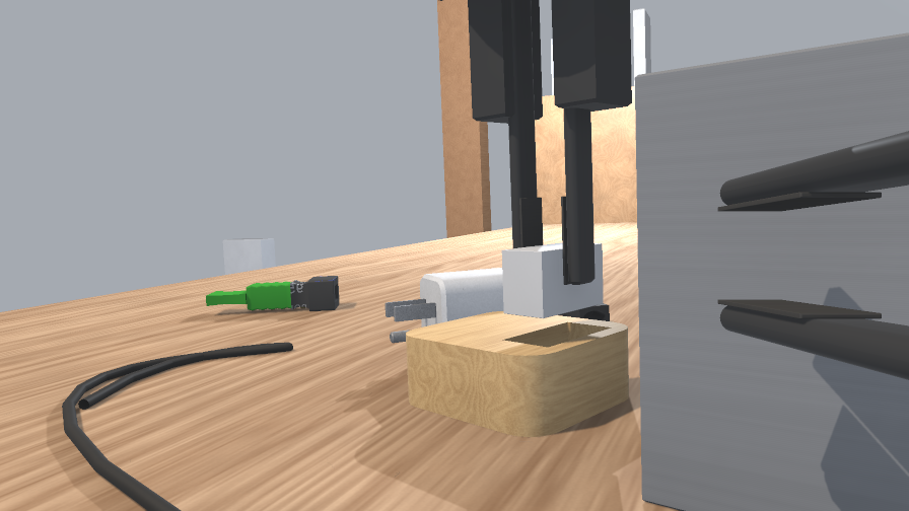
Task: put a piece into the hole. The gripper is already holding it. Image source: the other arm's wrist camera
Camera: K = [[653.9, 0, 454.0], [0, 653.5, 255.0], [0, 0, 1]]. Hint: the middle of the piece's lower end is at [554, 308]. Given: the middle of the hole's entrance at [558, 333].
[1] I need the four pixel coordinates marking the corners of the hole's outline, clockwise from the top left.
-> [502, 339], [567, 322], [612, 327], [548, 347]
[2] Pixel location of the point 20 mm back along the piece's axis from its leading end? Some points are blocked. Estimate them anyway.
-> [553, 249]
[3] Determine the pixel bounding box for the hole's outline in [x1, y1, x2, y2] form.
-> [502, 322, 612, 347]
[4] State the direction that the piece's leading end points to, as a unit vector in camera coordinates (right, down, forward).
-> [0.04, 1.00, 0.08]
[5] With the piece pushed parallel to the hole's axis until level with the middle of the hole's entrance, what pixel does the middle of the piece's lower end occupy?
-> [555, 333]
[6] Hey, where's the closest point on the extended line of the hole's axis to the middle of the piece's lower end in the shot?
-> [558, 308]
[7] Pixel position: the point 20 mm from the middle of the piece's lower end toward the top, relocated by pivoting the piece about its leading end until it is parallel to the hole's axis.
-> [553, 249]
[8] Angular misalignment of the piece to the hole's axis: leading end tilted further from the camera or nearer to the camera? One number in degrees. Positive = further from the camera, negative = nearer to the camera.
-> 0
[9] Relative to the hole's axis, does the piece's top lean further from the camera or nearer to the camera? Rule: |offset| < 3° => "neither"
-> neither
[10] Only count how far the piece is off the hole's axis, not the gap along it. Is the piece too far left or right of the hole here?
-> left
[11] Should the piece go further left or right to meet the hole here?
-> right
